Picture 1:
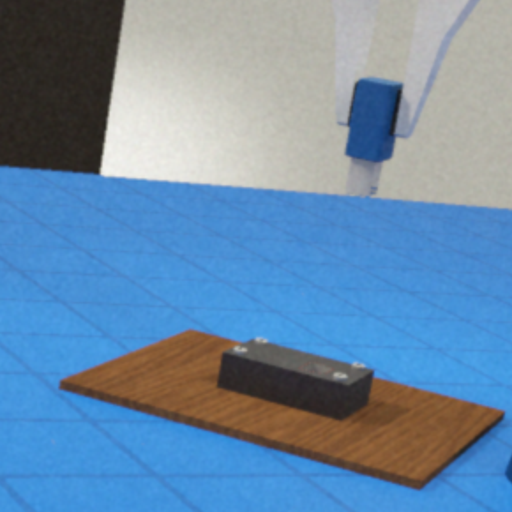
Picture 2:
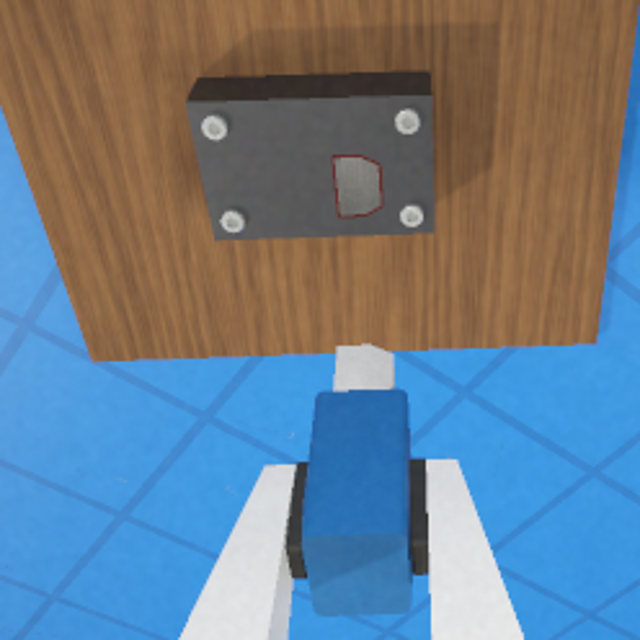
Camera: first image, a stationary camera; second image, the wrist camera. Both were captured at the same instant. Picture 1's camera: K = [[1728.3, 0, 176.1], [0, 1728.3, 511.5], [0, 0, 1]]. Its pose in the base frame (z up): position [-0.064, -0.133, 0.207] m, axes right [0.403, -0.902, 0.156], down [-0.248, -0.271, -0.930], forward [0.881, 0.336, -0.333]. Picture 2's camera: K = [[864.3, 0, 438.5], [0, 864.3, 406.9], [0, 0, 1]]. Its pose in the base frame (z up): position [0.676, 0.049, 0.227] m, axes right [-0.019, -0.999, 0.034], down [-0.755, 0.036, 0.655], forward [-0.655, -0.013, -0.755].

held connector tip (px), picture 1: (361, 193)
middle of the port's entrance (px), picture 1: (317, 368)
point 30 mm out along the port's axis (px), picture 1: (331, 295)
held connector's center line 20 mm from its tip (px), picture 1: (371, 141)
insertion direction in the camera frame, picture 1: [-0.16, 0.93, 0.33]
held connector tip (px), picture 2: (367, 375)
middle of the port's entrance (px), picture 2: (358, 186)
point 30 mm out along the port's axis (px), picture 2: (353, 253)
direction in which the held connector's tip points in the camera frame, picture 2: [-0.03, -0.67, 0.75]
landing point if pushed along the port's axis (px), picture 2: (376, 185)
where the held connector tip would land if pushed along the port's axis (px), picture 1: (327, 370)

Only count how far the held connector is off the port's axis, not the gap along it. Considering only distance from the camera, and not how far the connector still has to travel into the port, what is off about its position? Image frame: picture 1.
It is too close to the camera

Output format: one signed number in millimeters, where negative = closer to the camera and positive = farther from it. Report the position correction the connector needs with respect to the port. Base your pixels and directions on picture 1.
1.0

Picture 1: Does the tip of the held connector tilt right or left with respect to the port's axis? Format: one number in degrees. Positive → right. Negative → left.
0
